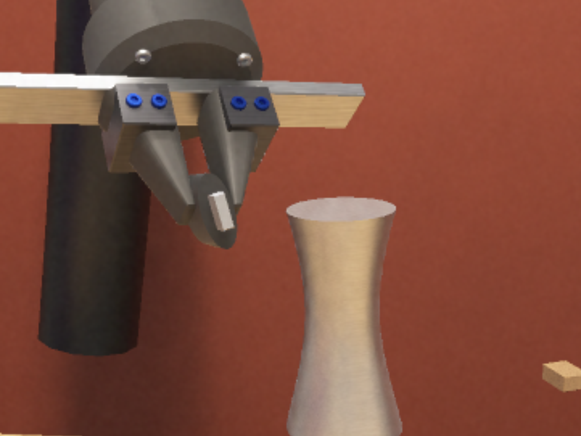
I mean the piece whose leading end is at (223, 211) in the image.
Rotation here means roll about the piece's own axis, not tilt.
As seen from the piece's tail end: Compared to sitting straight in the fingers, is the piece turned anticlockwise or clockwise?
Clockwise
